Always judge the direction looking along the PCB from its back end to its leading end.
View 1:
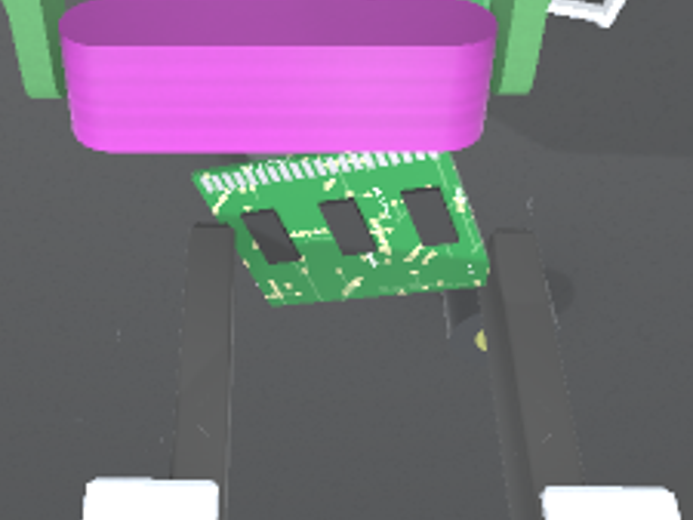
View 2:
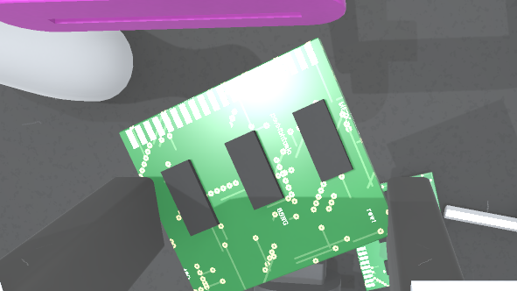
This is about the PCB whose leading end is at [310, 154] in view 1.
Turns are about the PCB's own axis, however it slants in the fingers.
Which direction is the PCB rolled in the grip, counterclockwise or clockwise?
Counterclockwise

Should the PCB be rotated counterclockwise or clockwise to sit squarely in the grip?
Clockwise
